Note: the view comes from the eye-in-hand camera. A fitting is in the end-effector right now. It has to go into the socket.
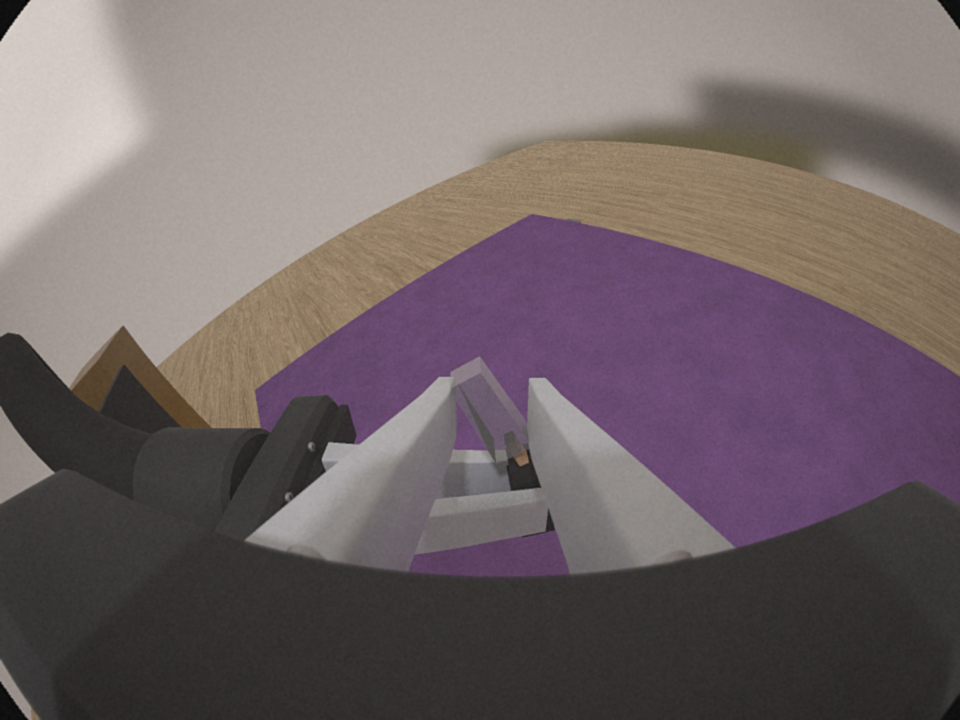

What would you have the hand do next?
Tilt the fitting's back end 17 degrees to the right and 3 degrees toward the viewer, pivoting on its leading end. Shift the fitting 4.1 mm away from the viewer. Then slide it straight in.

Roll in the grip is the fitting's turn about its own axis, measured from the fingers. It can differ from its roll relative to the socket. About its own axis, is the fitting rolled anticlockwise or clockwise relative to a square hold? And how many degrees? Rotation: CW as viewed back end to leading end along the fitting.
Anticlockwise, 4 degrees

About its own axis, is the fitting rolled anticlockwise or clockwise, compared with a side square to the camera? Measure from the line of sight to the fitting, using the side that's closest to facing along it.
Clockwise

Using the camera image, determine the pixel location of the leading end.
(523, 459)

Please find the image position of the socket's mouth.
(522, 456)

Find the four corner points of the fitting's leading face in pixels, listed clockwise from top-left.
(518, 456), (526, 452), (529, 462), (520, 466)

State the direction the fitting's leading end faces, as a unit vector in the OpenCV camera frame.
[0.49, 0.78, 0.38]

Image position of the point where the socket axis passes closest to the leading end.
(522, 452)

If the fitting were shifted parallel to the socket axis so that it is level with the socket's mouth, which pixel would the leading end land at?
(524, 463)
